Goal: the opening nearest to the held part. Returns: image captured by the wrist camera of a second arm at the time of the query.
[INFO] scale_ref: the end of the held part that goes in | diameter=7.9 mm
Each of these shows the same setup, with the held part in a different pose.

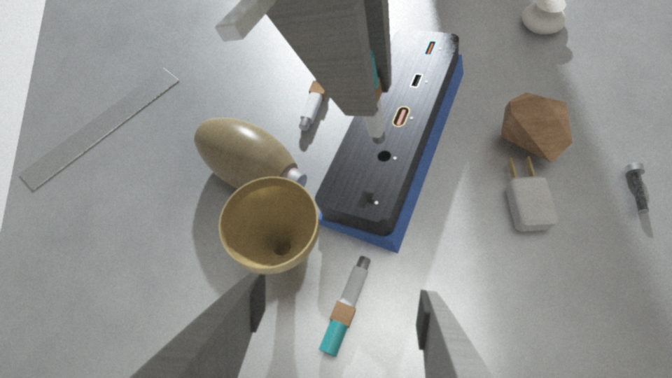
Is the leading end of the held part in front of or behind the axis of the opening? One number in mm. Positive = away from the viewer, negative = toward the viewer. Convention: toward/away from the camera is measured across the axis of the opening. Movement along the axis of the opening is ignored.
-5.4
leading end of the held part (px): (378, 139)

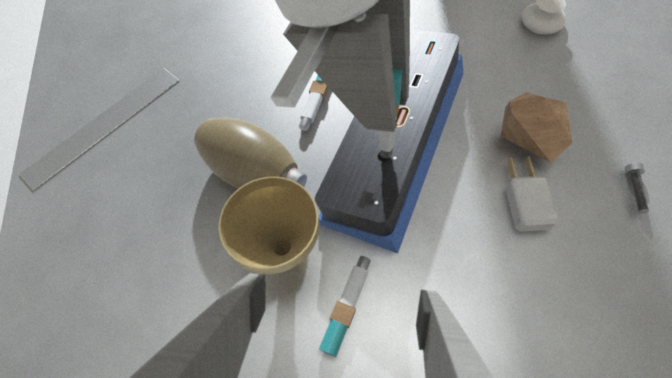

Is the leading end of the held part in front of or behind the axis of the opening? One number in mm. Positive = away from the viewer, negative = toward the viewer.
-0.8
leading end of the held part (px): (386, 154)

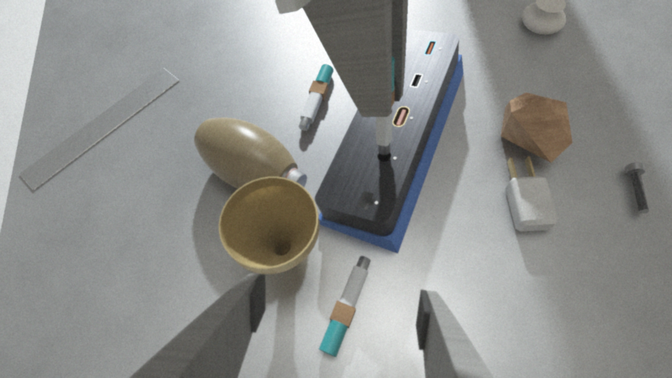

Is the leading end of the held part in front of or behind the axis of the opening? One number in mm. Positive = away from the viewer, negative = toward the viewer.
+1.3
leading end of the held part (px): (384, 151)

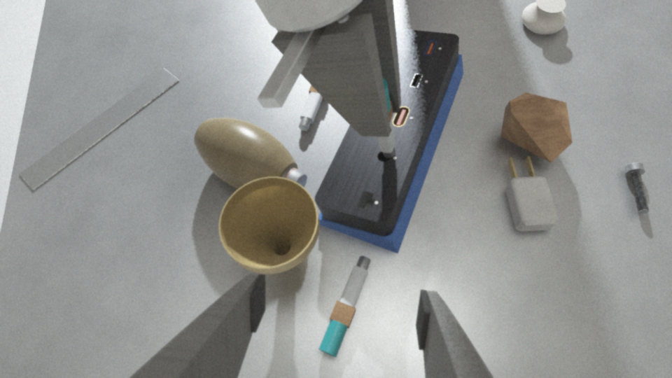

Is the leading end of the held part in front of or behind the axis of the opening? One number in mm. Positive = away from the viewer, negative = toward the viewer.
+0.9
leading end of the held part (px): (389, 153)

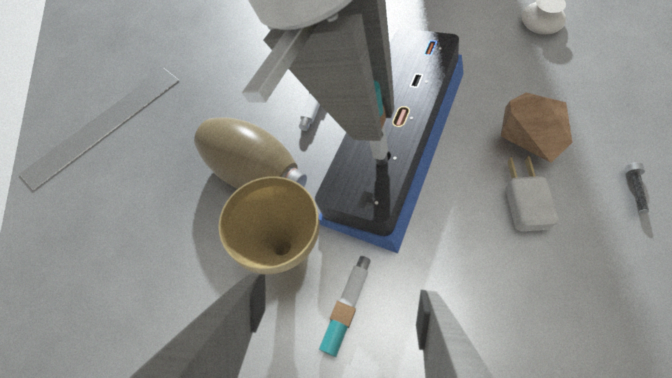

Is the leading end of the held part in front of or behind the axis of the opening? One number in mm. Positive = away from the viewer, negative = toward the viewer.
-4.0
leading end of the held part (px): (381, 160)
